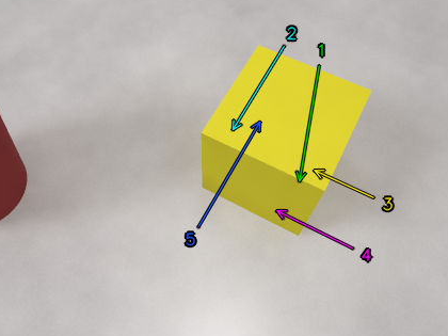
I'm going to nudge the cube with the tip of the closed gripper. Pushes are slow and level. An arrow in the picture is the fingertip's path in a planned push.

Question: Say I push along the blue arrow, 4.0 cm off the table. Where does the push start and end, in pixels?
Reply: From [198, 227] to [259, 122]

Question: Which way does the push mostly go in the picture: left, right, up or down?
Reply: up

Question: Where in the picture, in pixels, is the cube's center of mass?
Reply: [279, 143]

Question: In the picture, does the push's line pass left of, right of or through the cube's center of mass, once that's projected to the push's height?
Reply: Left of it

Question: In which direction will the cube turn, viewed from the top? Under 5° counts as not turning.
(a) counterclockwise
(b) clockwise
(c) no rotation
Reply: b
